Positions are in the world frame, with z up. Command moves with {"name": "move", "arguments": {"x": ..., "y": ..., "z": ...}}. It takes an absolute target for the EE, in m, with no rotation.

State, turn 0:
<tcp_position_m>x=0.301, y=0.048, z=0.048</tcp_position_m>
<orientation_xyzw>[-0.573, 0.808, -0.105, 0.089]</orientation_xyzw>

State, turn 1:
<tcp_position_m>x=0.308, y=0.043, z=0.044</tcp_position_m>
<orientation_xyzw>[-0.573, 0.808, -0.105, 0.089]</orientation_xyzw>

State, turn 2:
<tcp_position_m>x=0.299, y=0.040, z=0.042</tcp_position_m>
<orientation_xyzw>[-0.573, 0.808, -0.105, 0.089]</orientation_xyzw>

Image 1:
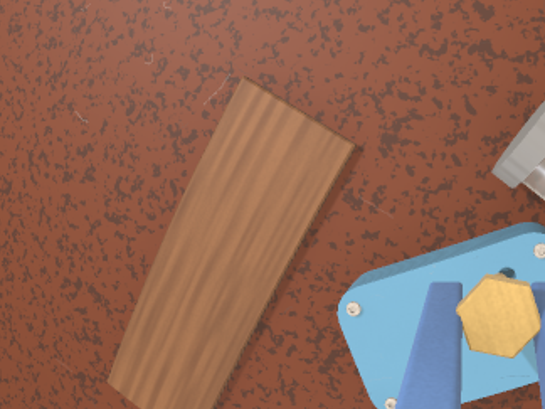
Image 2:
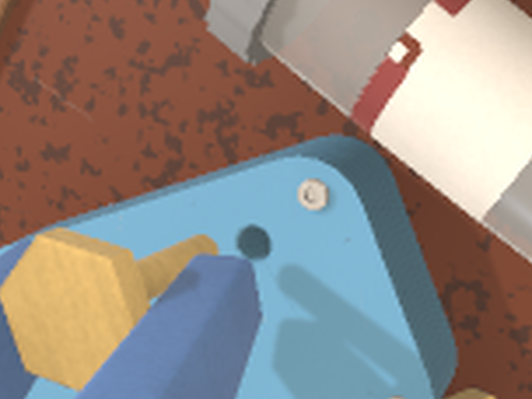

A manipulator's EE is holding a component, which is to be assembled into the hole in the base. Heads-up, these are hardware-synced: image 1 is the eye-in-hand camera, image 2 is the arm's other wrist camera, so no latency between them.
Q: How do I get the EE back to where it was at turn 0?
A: {"name": "move", "arguments": {"x": 0.301, "y": 0.048, "z": 0.048}}

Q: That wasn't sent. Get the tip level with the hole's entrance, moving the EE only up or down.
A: {"name": "move", "arguments": {"x": 0.299, "y": 0.040, "z": 0.032}}
